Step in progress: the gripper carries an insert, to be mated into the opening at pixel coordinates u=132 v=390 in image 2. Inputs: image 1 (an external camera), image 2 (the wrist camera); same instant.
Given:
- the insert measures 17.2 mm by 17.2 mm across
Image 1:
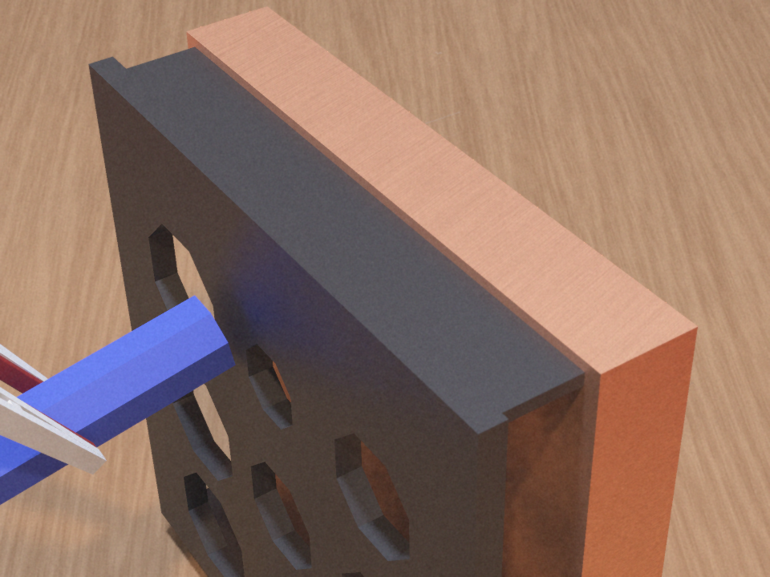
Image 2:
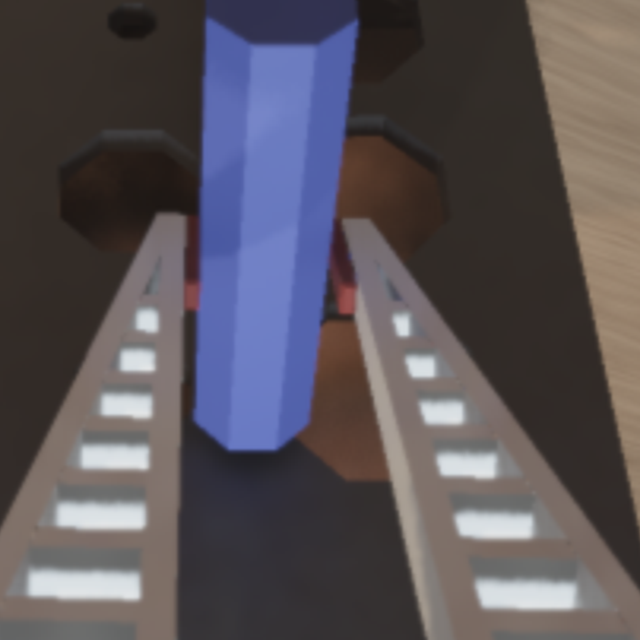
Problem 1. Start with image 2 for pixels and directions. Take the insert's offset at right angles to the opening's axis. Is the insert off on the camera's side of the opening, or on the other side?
the camera's side
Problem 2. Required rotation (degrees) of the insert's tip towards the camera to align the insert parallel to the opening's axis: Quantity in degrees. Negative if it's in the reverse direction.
-10
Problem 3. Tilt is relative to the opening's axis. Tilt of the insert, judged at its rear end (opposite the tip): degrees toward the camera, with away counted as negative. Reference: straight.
-10°
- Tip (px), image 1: [212, 331]
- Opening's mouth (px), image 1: [268, 387]
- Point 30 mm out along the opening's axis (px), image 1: [139, 444]
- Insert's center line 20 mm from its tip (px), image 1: [131, 378]
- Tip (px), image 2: [251, 403]
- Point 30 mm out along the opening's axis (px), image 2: [128, 291]
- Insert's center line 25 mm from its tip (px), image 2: [259, 296]
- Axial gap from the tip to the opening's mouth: 3 mm
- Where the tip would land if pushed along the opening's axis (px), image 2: [250, 412]
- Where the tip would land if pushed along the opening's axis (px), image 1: [224, 326]
